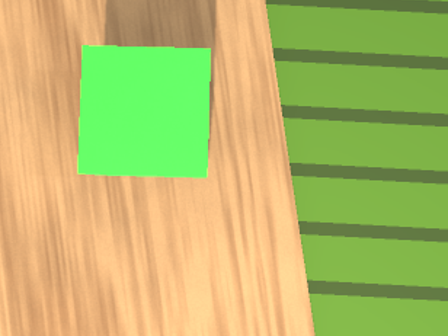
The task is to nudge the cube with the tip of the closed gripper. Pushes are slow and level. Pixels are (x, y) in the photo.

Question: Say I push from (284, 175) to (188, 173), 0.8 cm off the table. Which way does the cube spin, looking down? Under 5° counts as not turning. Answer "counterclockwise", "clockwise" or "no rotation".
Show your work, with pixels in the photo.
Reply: In the photo, it goes mostly left.
The center of mass is at (150, 118). Projected to the push's height, it's at (154, 122).
The push's line passes below the center of mass.
Pushing left, below the center of mass, turns it clockwise.
Answer: clockwise
